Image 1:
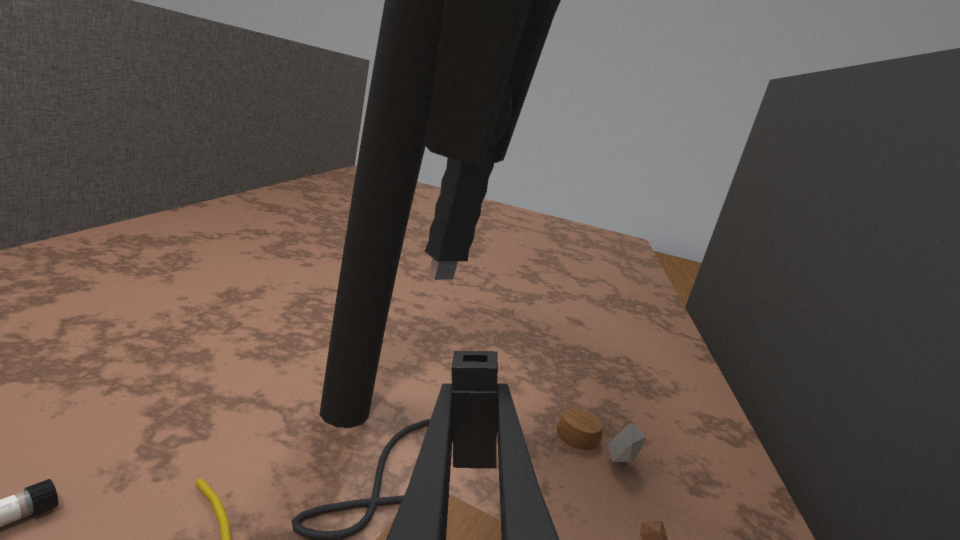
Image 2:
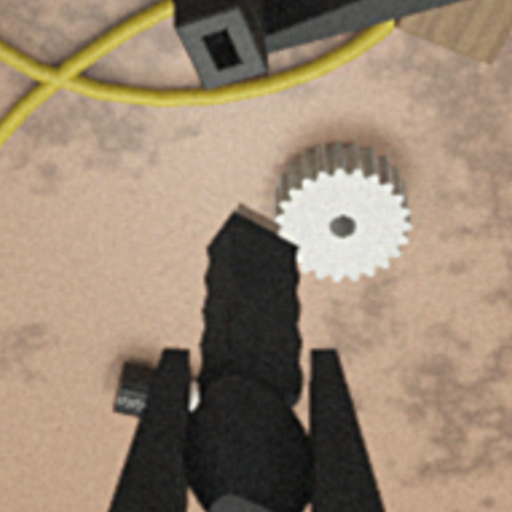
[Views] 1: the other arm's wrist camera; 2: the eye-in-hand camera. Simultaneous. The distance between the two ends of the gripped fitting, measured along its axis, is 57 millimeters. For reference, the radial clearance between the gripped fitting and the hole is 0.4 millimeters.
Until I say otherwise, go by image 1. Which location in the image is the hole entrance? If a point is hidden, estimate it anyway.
x=475, y=358
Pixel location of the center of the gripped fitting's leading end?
x=440, y=277
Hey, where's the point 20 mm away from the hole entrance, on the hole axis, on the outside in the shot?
x=475, y=297
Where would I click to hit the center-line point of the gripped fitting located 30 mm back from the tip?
x=466, y=177
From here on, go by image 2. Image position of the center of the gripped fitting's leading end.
x=253, y=221
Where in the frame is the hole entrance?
x=222, y=50
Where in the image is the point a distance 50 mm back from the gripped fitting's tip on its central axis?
x=248, y=472
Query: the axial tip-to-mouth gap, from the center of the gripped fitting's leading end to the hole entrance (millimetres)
26.0 mm
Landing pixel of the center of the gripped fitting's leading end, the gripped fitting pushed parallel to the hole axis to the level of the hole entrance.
x=241, y=97
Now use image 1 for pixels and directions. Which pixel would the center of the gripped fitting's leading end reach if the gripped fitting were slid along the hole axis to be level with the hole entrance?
x=442, y=357
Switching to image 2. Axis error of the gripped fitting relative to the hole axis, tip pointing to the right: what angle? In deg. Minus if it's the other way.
4
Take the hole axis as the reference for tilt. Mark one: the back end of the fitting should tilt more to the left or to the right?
right
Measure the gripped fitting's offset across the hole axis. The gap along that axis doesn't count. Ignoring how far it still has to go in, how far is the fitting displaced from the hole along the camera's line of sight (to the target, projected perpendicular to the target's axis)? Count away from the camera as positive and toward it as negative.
+9.8 mm
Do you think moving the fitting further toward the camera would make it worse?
No
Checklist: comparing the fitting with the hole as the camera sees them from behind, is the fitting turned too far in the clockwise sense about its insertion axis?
No
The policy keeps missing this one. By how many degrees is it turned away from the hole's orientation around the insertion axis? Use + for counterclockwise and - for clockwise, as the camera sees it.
39°
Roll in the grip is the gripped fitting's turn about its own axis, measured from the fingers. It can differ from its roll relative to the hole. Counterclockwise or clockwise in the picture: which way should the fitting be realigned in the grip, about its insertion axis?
counterclockwise
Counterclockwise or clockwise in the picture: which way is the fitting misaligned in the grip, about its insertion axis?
clockwise
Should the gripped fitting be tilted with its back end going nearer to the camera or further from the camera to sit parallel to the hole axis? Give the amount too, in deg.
Further, 14°
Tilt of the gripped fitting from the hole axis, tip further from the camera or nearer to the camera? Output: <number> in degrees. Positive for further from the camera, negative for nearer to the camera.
14
